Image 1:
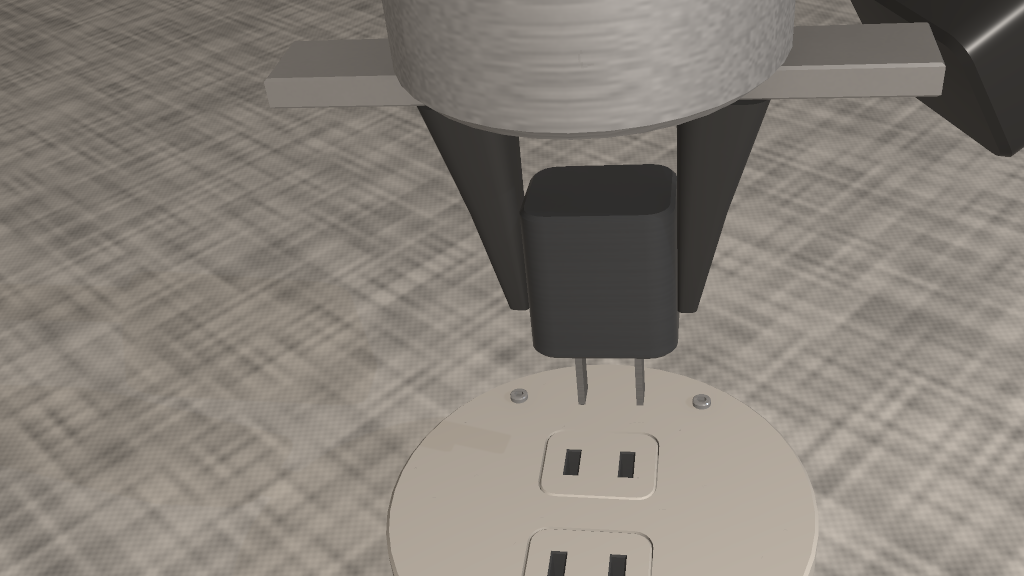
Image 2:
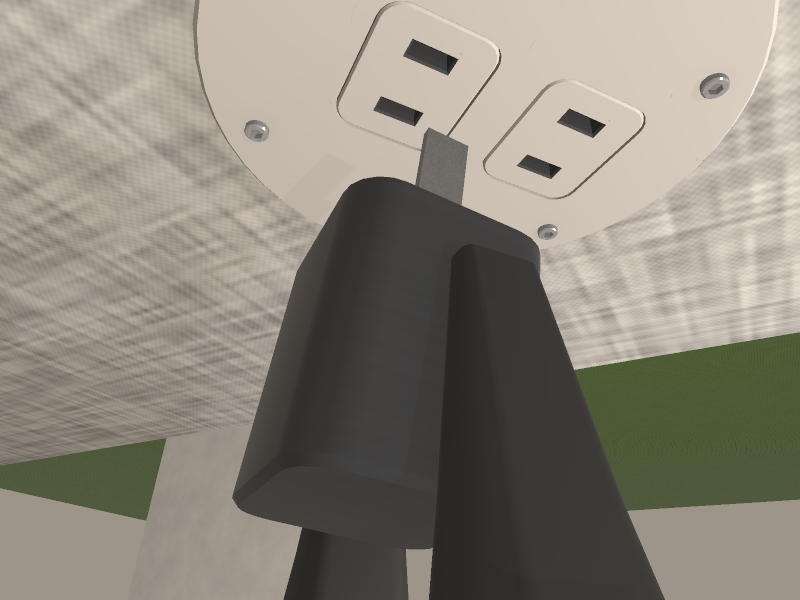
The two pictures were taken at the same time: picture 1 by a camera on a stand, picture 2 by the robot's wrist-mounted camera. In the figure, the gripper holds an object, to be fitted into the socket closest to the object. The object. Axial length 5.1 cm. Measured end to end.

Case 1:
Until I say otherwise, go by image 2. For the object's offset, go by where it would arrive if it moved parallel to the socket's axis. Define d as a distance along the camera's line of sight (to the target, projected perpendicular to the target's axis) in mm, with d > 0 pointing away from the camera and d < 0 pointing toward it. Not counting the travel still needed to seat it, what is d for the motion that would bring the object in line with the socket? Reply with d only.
3.1

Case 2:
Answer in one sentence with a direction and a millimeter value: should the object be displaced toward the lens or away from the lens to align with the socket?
It should be displaced 3.1 mm away from the lens.

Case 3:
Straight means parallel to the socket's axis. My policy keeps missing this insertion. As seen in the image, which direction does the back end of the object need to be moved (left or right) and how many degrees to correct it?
Right, 6.0 degrees

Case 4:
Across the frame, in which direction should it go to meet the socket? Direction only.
left

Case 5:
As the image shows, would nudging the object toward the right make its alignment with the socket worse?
Yes

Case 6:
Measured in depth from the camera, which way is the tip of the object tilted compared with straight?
Away from the camera
